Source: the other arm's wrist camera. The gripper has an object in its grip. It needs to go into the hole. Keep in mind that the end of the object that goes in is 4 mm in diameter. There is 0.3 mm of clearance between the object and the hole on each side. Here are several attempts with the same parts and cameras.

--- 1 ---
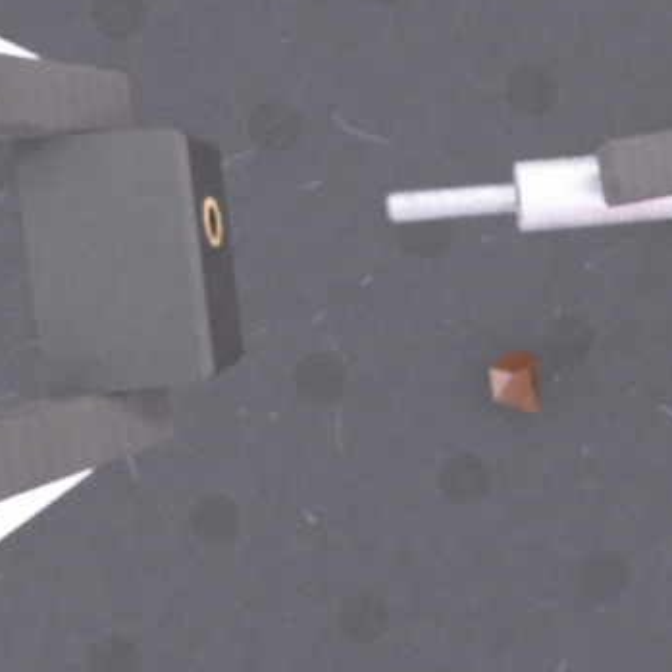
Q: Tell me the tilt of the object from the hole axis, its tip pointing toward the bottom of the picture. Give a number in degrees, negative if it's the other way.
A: 0.0
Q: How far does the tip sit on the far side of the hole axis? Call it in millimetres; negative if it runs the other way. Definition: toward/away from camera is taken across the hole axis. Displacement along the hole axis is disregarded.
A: -2.8
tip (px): (387, 208)
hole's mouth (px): (212, 221)
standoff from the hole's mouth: 23.5 mm

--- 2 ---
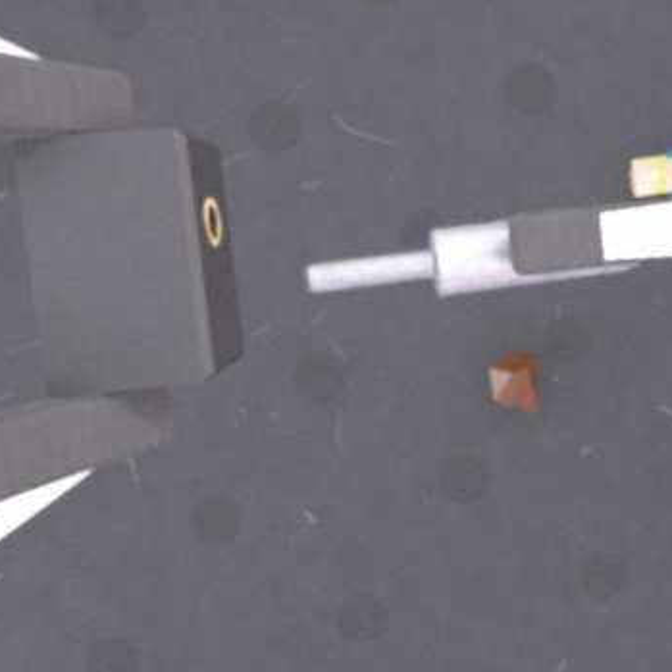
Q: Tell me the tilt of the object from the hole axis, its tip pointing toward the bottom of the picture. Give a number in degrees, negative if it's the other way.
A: 1.5
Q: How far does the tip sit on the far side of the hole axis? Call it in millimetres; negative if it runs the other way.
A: 0.0
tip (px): (306, 279)
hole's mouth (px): (212, 221)
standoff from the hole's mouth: 11.3 mm

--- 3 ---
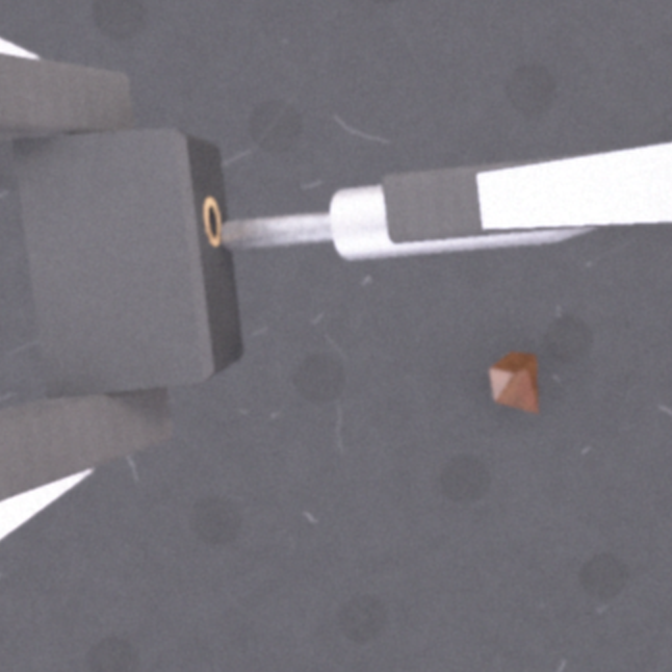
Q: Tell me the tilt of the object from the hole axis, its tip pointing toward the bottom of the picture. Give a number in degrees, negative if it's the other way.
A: 0.5
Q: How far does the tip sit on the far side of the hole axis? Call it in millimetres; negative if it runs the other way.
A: 3.3
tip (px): (225, 236)
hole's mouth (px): (212, 221)
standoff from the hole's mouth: 0.6 mm

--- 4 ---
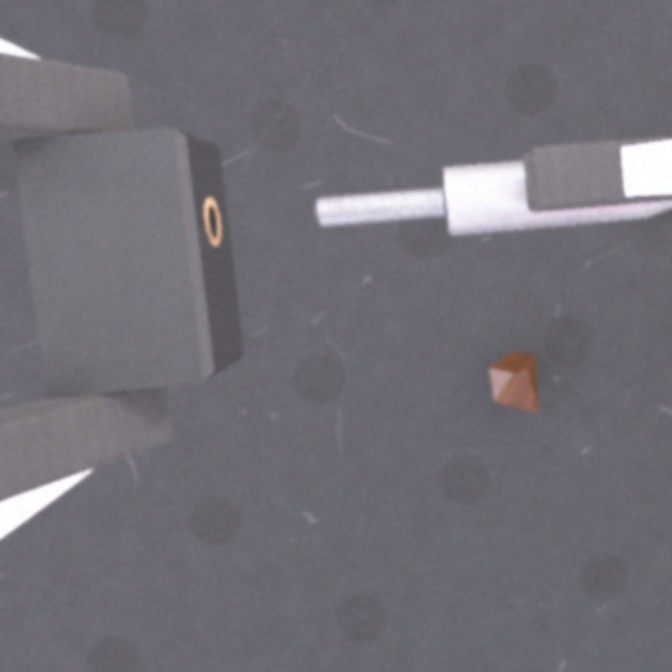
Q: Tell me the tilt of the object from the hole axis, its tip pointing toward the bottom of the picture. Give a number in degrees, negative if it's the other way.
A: 0.0
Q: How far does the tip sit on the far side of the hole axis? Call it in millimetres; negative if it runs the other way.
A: 0.0
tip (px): (316, 212)
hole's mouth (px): (212, 221)
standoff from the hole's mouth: 13.6 mm

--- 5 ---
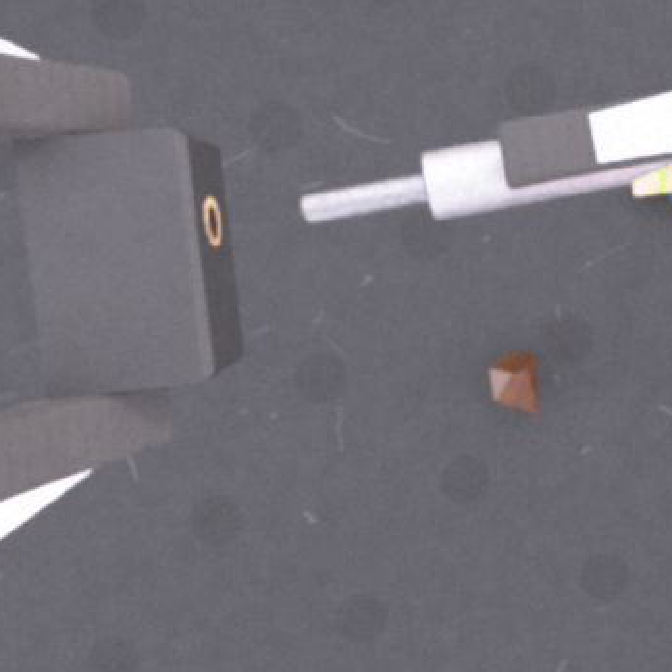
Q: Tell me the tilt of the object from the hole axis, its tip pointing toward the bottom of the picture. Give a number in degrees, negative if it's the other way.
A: 5.7
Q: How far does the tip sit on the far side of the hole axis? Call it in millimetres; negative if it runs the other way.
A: 2.7
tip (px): (303, 210)
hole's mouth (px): (212, 221)
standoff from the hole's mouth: 11.5 mm

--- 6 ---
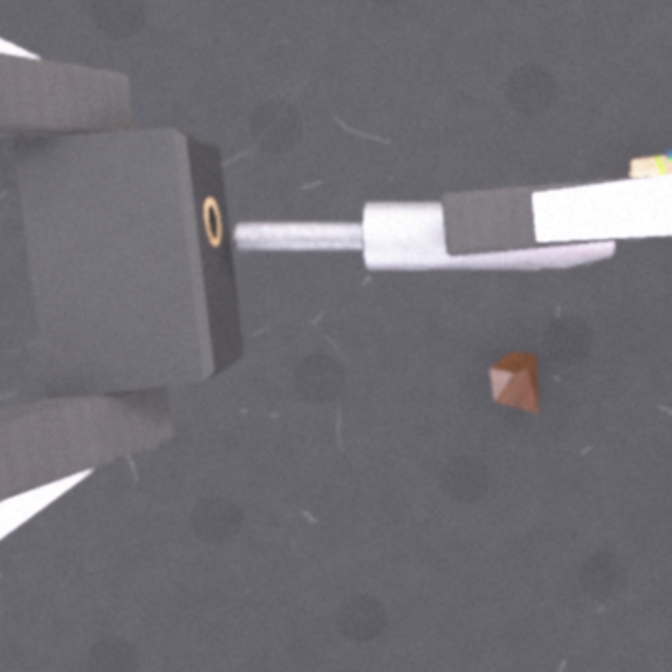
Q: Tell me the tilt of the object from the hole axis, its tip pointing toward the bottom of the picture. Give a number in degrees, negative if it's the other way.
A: -5.1
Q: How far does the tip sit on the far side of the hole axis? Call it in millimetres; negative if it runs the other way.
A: 2.6
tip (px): (235, 236)
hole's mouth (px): (212, 221)
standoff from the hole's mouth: 2.0 mm
